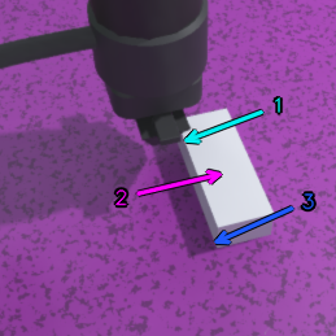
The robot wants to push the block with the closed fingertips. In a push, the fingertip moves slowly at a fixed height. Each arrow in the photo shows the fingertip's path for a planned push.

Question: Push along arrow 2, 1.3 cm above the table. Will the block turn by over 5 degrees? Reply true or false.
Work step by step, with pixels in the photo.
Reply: The push goes from (138, 193) to (219, 174).
In the photo, it goes mostly right.
The center of mass is at (222, 174).
The push's line passes through the center of mass.
Pushing right, through the center of mass, slides it with almost no turn.
Answer: false
